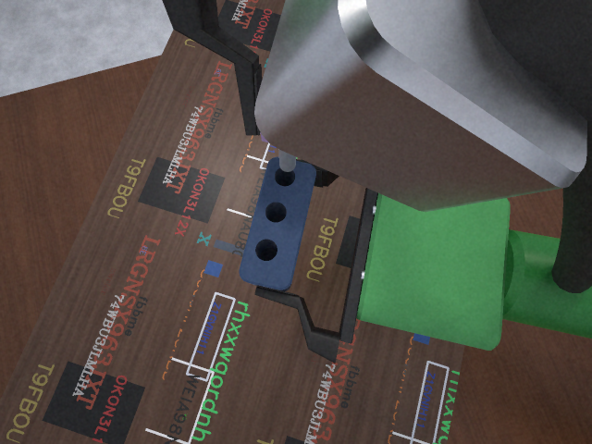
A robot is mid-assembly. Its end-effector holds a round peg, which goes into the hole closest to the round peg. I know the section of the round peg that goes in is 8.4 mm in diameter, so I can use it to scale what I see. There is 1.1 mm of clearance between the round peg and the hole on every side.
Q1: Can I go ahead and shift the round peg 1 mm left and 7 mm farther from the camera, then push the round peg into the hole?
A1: No. That move goes the wrong way. Move the round peg 1 mm left and 7 mm closer to the camera. Then slide it straight in.
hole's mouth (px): x=284, y=176
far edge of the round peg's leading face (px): x=287, y=156
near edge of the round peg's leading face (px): x=287, y=171
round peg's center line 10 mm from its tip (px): x=287, y=155
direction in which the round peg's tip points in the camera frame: [-0.03, 0.23, 0.97]
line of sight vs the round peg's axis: 23°
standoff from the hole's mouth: 0 mm
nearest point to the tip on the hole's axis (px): x=284, y=176
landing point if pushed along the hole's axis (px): x=287, y=164
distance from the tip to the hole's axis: 7 mm
